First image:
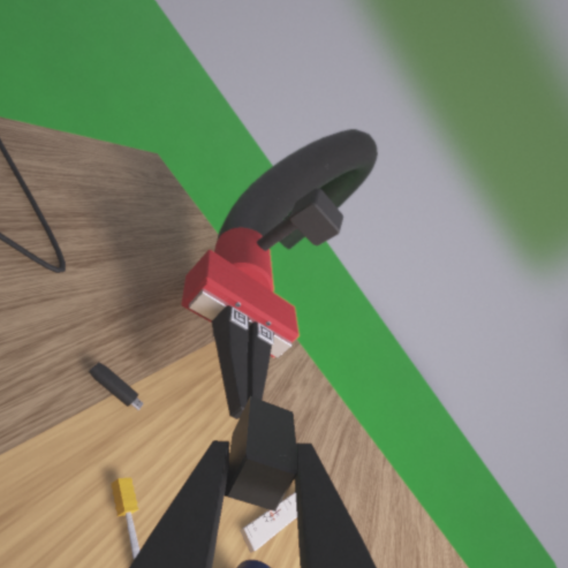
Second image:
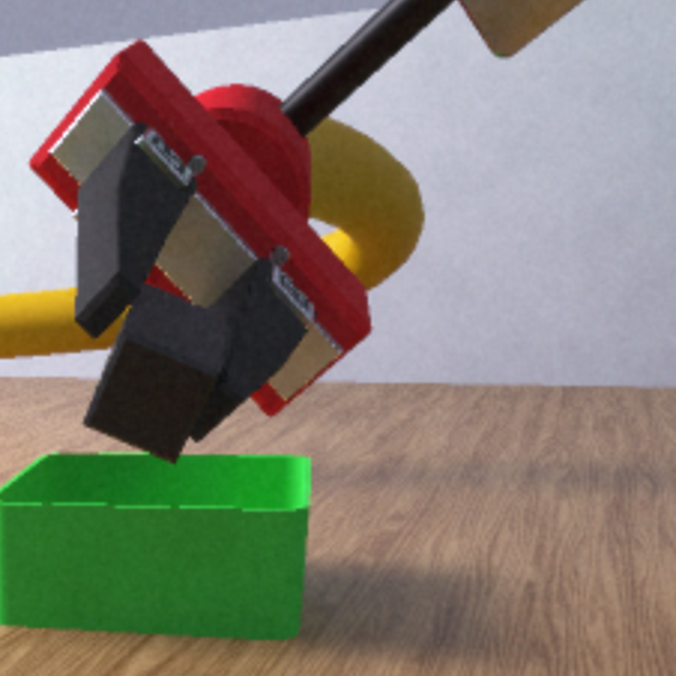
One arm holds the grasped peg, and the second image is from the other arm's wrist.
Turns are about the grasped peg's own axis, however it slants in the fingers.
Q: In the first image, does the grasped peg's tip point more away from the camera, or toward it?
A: away
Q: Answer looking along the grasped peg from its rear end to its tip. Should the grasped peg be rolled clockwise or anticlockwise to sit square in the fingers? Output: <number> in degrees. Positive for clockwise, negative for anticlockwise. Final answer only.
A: -21
